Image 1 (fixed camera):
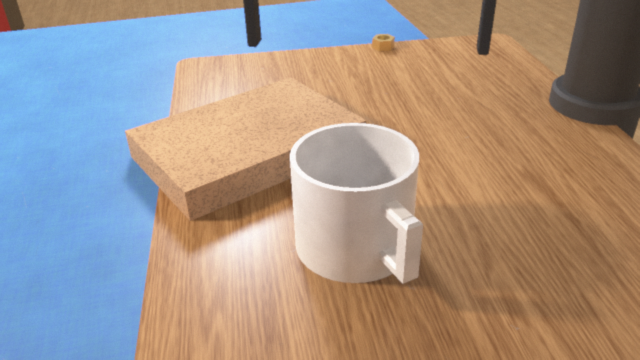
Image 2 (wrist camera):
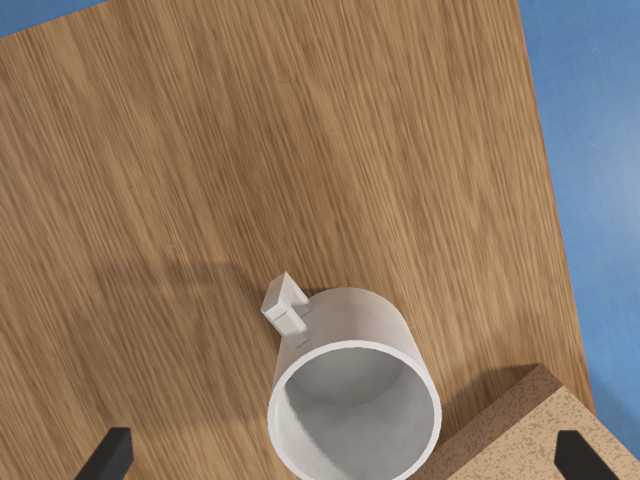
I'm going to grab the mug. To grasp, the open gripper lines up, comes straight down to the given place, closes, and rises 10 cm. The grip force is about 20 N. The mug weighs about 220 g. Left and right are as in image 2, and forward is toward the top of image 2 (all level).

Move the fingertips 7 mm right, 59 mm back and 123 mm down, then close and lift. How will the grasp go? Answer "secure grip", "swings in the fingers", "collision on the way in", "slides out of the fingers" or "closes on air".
secure grip

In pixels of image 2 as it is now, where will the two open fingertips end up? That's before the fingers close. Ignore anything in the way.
(248, 387) and (441, 388)

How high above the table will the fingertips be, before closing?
56 mm

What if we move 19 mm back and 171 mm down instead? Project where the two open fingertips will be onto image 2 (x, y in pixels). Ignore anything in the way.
(246, 288) and (414, 289)

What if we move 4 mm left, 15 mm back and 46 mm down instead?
(179, 393) and (474, 395)
